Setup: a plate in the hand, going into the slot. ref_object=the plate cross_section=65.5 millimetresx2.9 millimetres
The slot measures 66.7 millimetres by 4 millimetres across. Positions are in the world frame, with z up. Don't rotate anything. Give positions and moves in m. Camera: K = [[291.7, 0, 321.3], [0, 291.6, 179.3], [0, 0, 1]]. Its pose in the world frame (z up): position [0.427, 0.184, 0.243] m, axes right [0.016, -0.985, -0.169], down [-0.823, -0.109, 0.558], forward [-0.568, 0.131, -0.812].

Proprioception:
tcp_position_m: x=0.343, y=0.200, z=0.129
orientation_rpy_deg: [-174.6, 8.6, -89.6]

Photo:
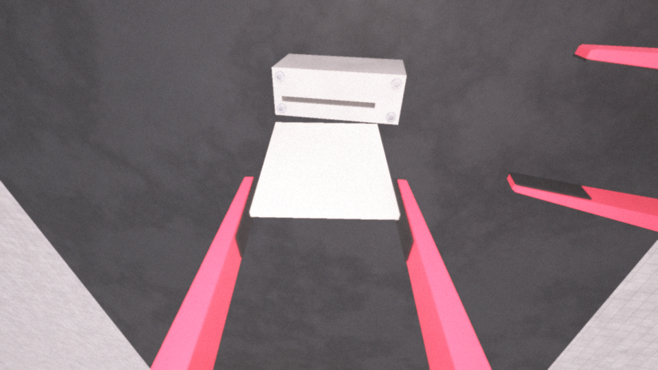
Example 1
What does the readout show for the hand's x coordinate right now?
0.343
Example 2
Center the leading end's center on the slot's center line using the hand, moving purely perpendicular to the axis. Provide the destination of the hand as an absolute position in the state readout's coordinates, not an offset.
x=0.350, y=0.203, z=0.129
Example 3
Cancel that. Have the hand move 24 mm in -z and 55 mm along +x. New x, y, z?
x=0.398, y=0.200, z=0.105
